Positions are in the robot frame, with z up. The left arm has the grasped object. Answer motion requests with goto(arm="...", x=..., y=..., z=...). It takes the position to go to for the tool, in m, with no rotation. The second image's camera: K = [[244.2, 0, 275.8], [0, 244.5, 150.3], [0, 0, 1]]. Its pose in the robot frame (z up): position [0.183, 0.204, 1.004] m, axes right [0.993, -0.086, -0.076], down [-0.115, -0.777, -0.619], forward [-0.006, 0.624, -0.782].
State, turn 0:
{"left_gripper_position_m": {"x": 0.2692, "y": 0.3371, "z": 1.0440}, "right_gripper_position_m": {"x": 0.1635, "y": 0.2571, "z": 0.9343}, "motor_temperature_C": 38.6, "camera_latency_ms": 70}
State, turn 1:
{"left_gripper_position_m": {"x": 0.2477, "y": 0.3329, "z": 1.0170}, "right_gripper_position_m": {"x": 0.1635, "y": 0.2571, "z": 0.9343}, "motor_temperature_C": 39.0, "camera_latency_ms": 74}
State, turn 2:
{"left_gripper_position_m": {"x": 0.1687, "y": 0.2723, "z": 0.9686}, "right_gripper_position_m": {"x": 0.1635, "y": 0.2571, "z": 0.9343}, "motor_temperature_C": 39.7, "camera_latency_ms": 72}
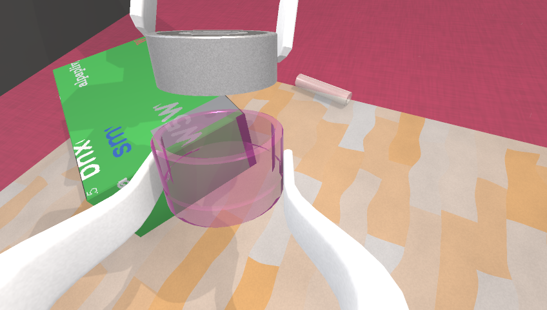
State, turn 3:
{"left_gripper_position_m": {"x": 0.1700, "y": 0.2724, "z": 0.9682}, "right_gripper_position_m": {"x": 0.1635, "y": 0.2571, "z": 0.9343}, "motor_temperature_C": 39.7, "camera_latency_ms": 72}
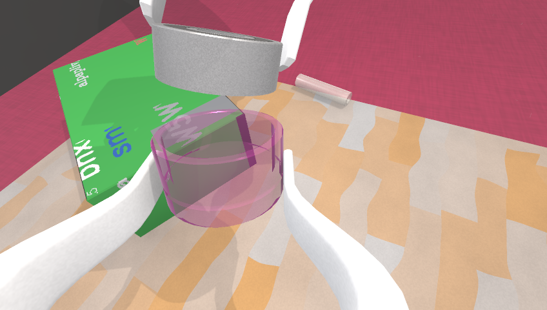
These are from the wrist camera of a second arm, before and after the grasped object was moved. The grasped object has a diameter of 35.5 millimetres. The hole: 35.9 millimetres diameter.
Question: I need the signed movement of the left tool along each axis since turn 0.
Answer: {"x": -0.0992, "y": -0.0647, "z": -0.0758}
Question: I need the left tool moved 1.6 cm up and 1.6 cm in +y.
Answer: goto(arm="left", x=0.1700, y=0.2884, z=0.9842)
